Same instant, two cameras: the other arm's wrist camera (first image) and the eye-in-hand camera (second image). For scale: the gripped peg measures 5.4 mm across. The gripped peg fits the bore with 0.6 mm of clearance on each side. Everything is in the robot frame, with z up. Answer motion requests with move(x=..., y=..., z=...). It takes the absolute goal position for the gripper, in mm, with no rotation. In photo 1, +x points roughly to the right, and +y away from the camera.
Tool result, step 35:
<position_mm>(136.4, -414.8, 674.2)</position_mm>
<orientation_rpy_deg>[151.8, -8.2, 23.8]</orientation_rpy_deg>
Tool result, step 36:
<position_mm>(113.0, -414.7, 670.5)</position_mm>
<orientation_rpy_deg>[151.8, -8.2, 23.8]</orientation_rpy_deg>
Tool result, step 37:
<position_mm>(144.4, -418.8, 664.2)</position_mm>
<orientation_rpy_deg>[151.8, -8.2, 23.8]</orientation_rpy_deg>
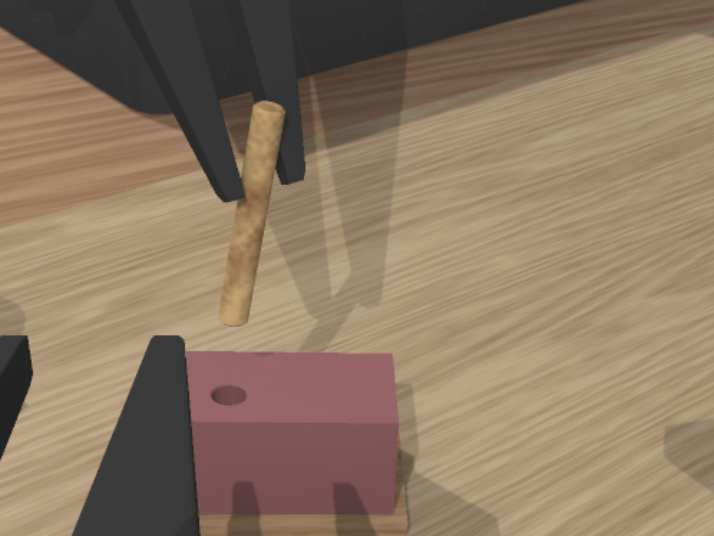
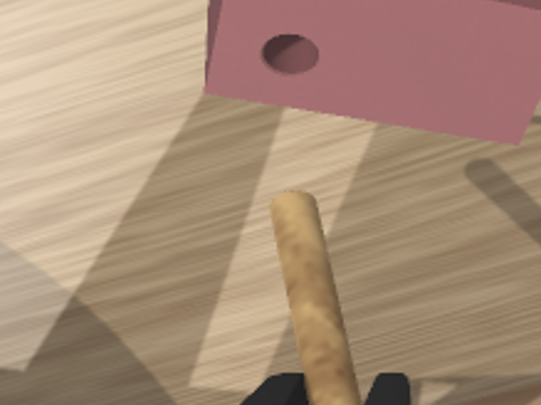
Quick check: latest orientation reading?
[151.8, -8.2, 23.8]
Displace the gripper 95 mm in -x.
move(x=49.4, y=-418.8, z=664.2)
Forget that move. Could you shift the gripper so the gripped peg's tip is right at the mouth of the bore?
move(x=143.3, y=-414.3, z=644.8)
